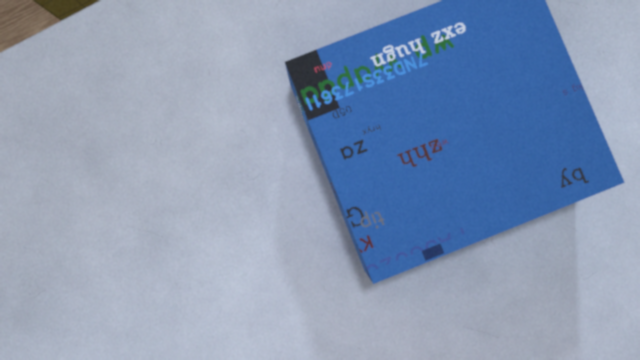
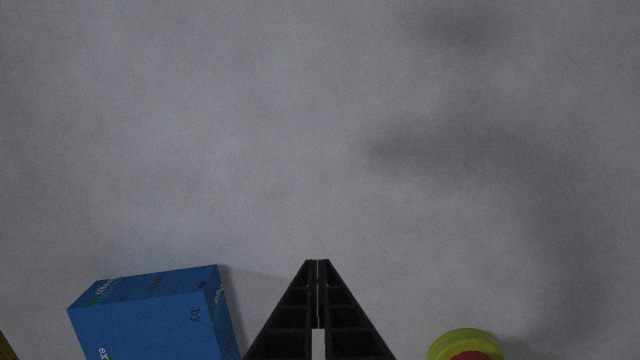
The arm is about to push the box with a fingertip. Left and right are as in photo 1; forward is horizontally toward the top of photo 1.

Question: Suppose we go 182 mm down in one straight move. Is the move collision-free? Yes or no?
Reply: Yes
